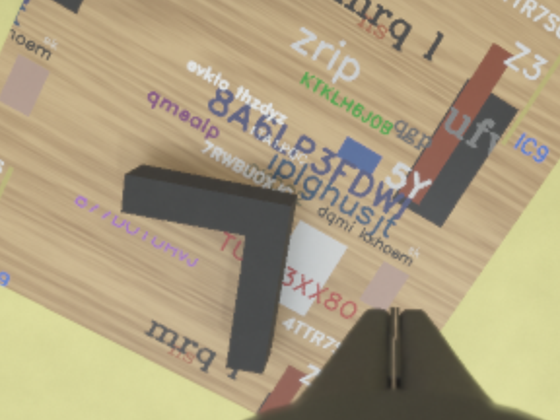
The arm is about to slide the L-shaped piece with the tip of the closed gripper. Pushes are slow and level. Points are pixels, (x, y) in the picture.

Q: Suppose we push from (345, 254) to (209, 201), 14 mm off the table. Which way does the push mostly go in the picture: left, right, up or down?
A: left

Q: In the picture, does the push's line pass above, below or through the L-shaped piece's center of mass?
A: Above it

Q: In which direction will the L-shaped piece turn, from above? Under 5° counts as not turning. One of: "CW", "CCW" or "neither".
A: CCW
